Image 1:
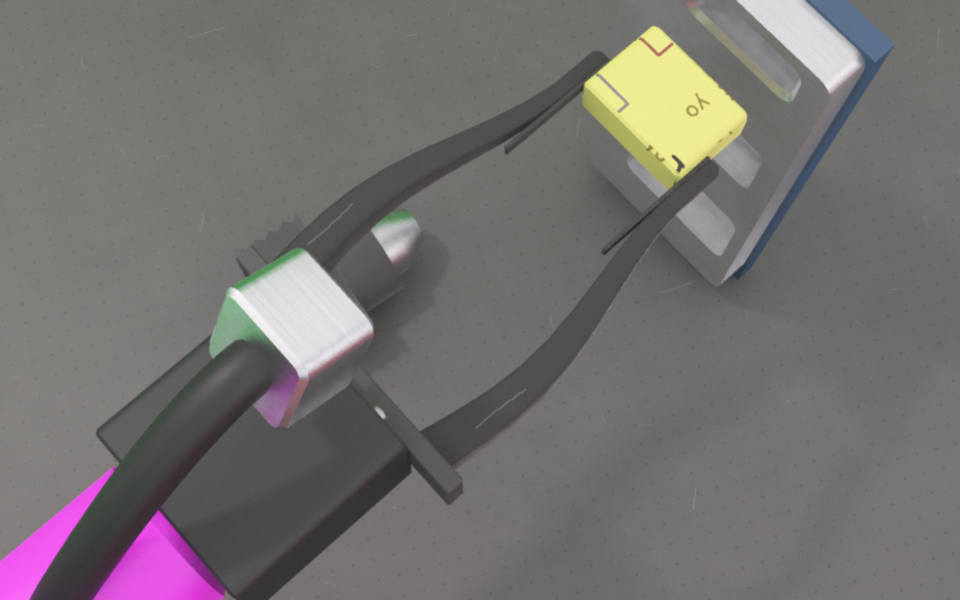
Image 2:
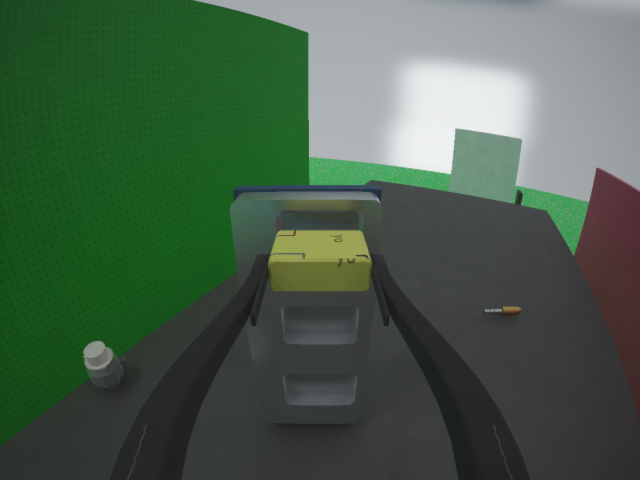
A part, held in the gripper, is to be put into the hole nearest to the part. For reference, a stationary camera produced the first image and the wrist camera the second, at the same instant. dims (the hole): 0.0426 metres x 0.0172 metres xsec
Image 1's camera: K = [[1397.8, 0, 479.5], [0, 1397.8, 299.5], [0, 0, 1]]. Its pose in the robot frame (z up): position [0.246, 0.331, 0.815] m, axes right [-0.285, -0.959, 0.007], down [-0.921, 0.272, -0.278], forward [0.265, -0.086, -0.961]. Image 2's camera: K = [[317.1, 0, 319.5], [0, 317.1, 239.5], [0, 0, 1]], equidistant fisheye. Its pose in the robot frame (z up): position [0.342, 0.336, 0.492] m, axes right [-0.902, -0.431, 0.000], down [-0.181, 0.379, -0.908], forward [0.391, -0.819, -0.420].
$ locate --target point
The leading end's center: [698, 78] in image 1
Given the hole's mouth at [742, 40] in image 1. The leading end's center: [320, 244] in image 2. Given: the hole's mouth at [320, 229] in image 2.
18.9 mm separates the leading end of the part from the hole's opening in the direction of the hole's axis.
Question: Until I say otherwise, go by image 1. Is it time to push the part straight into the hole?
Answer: Yes. It's lined up and straight, so guide it straight in.
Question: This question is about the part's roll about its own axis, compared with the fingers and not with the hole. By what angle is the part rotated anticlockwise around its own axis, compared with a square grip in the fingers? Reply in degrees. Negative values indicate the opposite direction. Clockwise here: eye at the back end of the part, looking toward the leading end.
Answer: 0.0
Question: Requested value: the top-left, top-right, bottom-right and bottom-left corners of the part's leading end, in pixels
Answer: [656, 25], [747, 113], [739, 131], [650, 45]
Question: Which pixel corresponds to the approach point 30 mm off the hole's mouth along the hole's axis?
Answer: [672, 101]
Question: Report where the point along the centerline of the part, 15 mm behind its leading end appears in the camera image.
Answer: [662, 109]
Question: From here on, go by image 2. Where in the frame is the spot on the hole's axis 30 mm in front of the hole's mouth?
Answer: [320, 255]
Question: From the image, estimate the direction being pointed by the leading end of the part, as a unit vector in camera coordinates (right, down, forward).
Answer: [0.00, -0.42, 0.91]
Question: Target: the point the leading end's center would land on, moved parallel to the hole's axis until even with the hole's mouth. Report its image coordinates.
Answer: [320, 229]
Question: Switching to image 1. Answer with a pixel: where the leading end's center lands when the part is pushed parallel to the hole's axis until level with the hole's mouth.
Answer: [742, 40]
